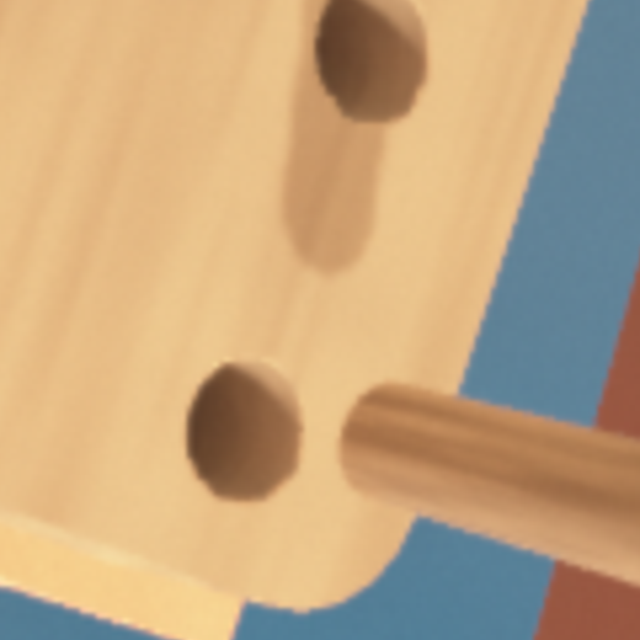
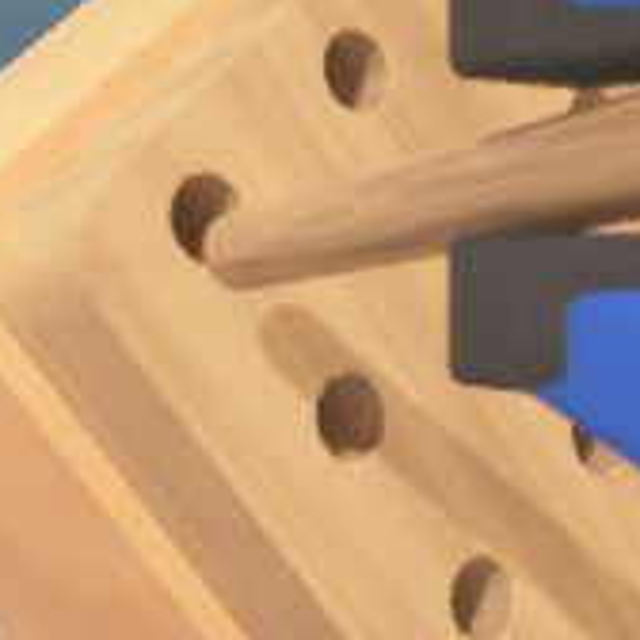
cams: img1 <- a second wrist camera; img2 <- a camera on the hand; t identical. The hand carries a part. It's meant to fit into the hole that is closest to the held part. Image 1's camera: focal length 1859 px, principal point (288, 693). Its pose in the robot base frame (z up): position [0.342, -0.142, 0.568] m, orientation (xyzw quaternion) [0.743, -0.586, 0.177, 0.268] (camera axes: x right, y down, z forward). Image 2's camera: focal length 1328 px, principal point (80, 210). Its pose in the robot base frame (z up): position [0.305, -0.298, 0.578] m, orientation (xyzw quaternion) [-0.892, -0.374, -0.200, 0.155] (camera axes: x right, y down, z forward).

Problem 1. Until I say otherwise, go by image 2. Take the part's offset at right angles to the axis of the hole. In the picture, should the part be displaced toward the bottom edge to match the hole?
No
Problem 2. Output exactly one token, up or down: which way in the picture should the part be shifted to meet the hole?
up
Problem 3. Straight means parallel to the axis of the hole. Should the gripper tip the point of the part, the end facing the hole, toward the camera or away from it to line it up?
Toward the camera
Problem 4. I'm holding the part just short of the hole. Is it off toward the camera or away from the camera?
It's off toward the camera.
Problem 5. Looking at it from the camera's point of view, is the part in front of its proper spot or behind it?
front
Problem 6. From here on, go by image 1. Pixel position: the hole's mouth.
(247, 430)
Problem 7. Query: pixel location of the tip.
(385, 441)
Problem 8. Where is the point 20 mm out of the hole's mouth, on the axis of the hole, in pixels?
(411, 453)
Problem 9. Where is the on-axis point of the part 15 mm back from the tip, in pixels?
(526, 480)
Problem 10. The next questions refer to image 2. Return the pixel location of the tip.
(239, 251)
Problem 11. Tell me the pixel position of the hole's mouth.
(210, 218)
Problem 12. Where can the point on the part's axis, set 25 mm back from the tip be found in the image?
(371, 220)
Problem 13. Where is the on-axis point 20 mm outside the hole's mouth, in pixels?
(316, 195)
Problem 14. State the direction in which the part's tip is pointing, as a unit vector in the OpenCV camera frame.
[-0.38, 0.14, 0.91]
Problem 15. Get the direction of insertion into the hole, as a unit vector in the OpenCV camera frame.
[-0.47, 0.13, 0.87]
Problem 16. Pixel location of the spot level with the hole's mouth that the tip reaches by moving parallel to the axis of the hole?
(190, 260)
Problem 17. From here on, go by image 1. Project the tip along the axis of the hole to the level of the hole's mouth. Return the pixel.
(308, 431)
